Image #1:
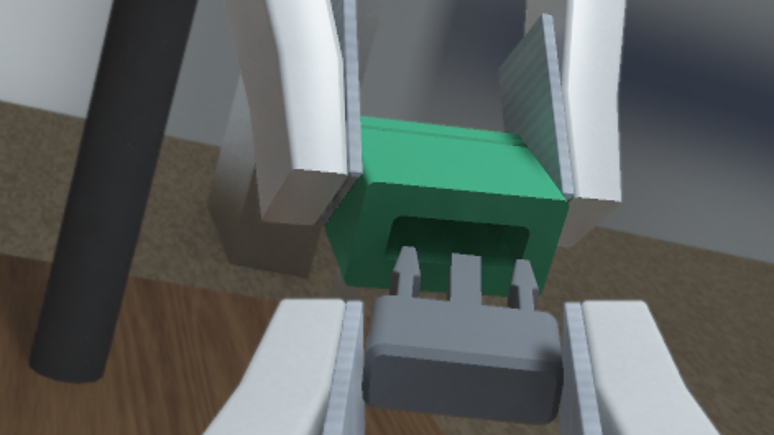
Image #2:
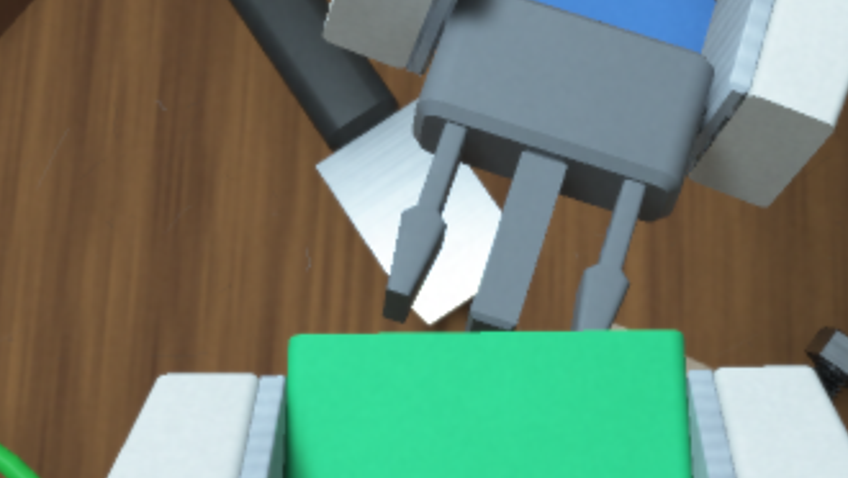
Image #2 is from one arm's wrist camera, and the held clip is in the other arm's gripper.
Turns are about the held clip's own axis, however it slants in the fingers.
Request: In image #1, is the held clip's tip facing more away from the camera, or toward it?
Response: Away
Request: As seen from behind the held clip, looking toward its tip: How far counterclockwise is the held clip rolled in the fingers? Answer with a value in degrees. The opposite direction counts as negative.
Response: -7
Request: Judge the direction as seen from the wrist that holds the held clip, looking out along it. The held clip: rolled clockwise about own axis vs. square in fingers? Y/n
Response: Yes
